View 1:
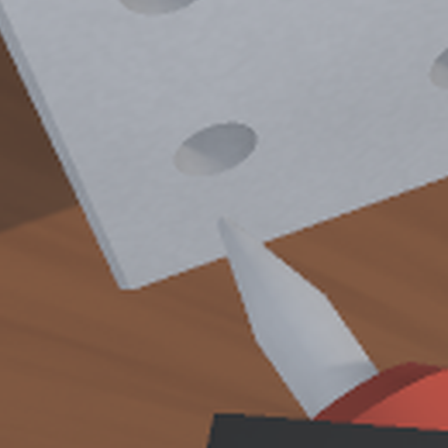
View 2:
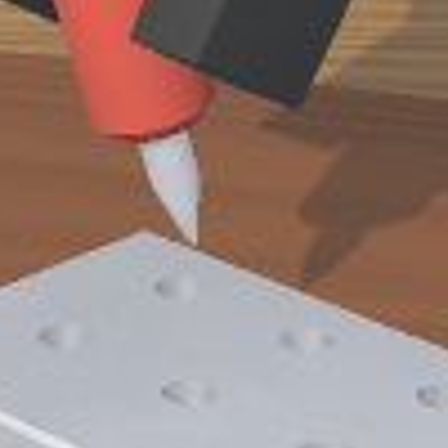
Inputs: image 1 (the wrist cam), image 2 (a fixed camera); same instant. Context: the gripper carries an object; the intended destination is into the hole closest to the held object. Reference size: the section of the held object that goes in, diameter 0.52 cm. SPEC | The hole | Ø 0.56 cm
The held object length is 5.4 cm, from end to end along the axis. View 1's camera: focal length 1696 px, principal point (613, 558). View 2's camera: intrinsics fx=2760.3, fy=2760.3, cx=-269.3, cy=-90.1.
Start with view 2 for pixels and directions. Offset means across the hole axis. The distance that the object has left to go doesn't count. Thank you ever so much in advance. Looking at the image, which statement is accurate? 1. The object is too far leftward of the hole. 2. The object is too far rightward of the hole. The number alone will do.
2
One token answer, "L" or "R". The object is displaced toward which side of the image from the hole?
R
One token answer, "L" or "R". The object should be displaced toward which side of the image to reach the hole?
L
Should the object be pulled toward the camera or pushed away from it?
pulled
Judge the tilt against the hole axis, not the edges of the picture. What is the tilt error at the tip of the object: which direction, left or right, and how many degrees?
Right, 15°
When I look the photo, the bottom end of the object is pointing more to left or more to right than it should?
right
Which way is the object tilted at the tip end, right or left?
Right
